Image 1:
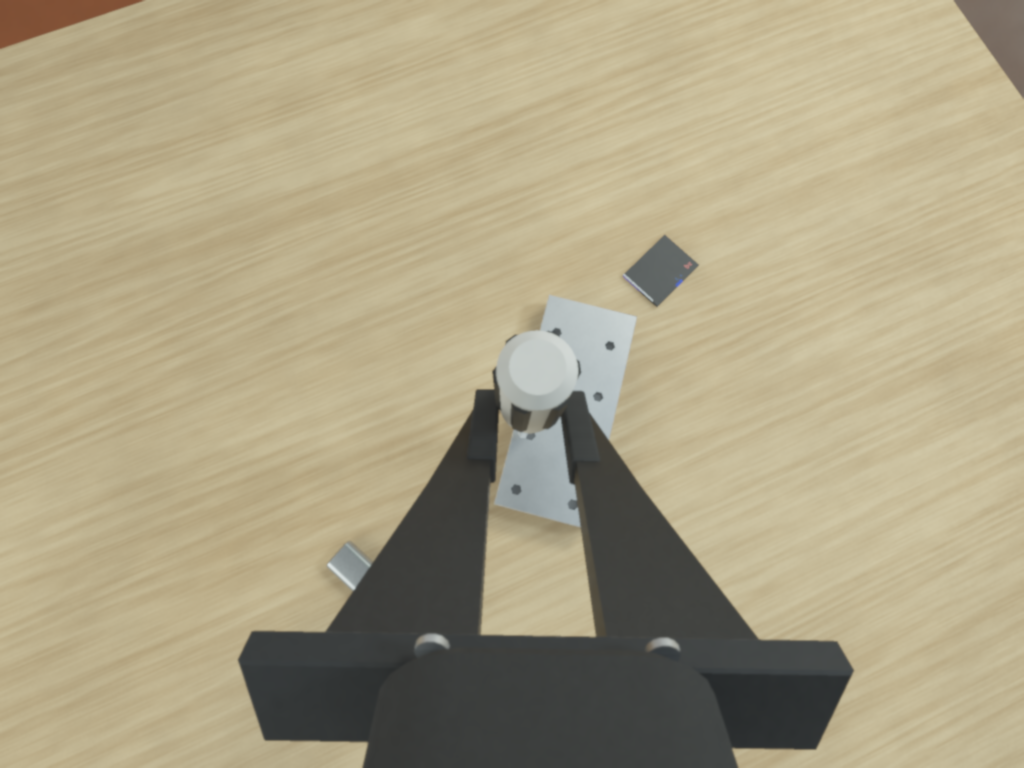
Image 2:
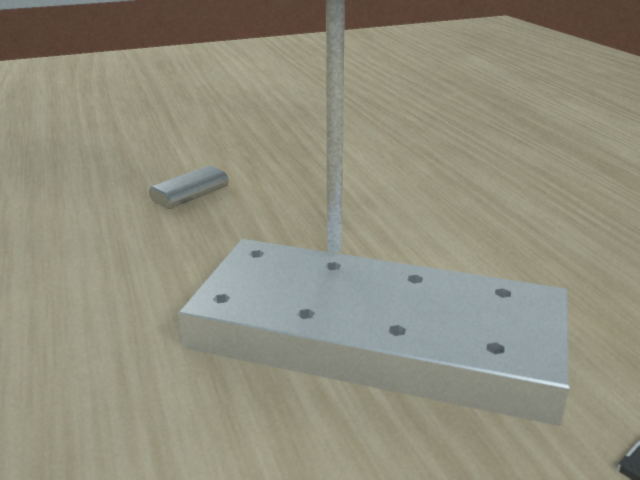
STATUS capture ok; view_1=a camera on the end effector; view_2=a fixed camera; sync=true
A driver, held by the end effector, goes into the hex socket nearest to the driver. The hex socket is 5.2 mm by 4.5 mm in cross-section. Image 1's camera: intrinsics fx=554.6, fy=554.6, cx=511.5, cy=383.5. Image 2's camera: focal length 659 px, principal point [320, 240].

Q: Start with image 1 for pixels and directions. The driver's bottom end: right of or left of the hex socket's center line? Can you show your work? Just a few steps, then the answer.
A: Bottom at [523, 433], hex socket at [530, 435]
Gap along the axis ≈ 3.8 mm
Pushed straight in, it lands at [522, 434]
Its miss has a component of 7.5 px left
Scale that way ≈ 2.17 px/mm
Offset = 7.5 / 2.17 = 3.5 mm
Final answer: Left

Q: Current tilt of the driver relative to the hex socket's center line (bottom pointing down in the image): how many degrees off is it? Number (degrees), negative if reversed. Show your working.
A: Bottom at [523, 433]
50 mm back along its center line: [526, 417]
If it were straight, that would be at [526, 417]
The difference has a component of 0.0 px up in the image
At about 2.71 px/mm, that's 0.0 / 2.71 = 0.0 mm
Its back end leans asin(0.0 / 50) = 0° that way
Final answer: 0

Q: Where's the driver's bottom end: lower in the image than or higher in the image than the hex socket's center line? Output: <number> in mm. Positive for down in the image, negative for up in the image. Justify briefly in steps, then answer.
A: Bottom at [523, 433], hex socket at [530, 435]
Gap along the axis ≈ 3.8 mm
Pushed straight in, it lands at [522, 434]
Its miss has a component of 0.7 px up in the image
Scale that way ≈ 2.17 px/mm
Offset = 0.7 / 2.17 = 0.3 mm
Final answer: -0.3

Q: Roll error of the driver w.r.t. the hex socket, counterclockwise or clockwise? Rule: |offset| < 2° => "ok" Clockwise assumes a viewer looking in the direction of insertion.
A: Counterclockwise
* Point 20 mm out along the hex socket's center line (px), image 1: [532, 429]
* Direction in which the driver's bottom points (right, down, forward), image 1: [-0.01, 0.21, 0.98]
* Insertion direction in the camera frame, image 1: [-0.01, 0.21, 0.98]
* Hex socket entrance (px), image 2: [333, 266]
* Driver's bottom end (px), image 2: [334, 249]
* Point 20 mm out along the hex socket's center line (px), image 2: [333, 208]
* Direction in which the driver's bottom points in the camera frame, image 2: [0.01, 0.87, 0.49]
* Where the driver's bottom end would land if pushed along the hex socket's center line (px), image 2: [334, 260]
